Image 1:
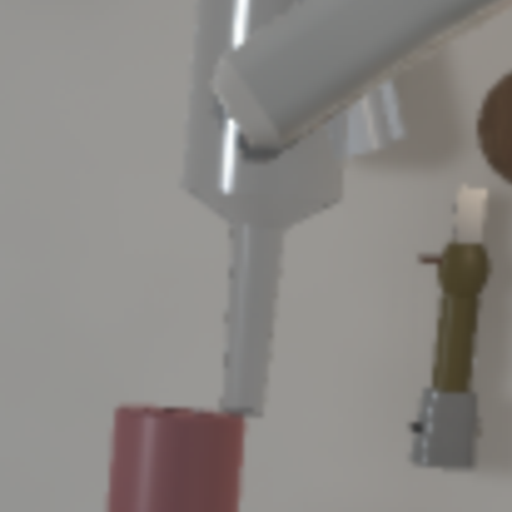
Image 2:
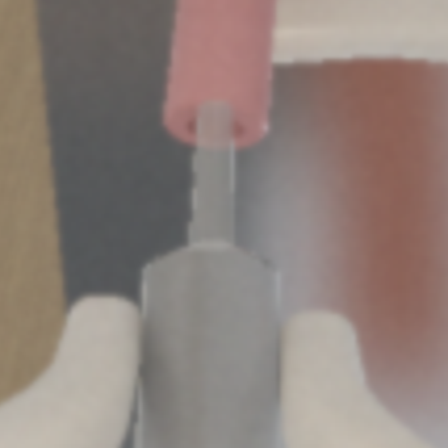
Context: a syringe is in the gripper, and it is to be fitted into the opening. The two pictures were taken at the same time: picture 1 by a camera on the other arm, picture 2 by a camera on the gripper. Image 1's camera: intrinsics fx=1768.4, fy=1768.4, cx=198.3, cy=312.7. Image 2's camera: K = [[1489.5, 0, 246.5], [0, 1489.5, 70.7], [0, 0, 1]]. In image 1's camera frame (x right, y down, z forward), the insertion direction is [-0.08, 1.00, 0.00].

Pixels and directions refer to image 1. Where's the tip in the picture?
(242, 412)
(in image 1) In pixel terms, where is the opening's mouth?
(180, 410)
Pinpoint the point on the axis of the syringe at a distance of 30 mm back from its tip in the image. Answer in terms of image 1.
(270, 90)
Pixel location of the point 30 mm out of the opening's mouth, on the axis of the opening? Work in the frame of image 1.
(205, 90)
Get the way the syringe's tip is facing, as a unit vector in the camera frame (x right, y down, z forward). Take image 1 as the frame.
[-0.08, 0.99, 0.06]
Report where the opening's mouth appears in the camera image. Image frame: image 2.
(215, 128)
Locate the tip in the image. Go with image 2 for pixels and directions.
(215, 108)
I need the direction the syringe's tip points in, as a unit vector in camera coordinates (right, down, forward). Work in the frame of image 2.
[0.01, -0.88, 0.48]
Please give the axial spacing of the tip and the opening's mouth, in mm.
0.3 mm
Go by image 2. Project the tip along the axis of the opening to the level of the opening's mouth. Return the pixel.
(215, 106)
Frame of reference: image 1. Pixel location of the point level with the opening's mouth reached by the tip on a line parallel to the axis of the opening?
(242, 415)
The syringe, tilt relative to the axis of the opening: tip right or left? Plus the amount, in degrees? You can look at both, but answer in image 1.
0°
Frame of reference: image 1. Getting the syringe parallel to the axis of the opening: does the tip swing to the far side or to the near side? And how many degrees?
Near side, 4°
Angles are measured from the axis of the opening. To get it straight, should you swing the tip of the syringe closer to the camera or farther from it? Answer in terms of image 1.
closer
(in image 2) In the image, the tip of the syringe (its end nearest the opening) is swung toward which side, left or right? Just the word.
left
